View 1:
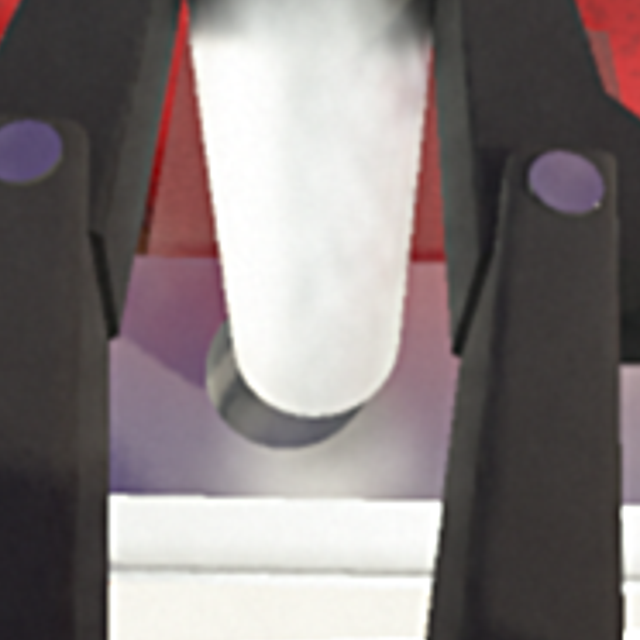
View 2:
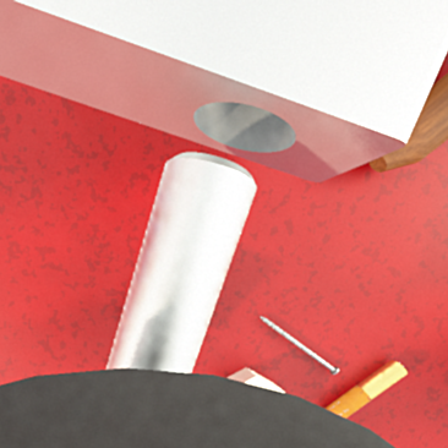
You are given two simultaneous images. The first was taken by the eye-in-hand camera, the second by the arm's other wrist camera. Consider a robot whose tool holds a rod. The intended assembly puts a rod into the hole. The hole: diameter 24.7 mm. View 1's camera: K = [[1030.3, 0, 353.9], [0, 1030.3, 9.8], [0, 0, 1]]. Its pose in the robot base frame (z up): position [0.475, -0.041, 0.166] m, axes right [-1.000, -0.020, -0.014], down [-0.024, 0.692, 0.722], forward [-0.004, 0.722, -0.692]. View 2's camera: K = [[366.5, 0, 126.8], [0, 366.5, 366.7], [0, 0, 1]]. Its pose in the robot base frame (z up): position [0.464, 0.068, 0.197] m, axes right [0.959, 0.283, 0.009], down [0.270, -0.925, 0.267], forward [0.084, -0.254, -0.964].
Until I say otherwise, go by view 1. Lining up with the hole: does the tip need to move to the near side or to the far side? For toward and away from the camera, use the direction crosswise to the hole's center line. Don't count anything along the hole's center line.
far side

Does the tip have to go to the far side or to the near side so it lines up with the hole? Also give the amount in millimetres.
2 mm to the far side

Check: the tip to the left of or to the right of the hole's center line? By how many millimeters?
4 mm right

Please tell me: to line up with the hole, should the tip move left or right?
left
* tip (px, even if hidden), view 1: (316, 340)
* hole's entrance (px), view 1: (289, 365)
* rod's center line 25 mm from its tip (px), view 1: (315, 247)
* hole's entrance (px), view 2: (243, 129)
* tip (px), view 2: (213, 169)
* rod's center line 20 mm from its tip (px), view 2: (186, 252)
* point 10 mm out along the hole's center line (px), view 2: (228, 174)
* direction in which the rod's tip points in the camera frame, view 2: [0.28, -0.92, -0.25]
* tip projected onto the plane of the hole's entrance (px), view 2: (228, 122)
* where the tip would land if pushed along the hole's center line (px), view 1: (317, 373)

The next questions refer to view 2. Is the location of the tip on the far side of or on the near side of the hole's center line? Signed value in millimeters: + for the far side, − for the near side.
-2

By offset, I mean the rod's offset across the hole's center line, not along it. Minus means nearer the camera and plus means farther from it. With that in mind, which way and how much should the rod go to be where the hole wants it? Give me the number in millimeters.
+2 mm
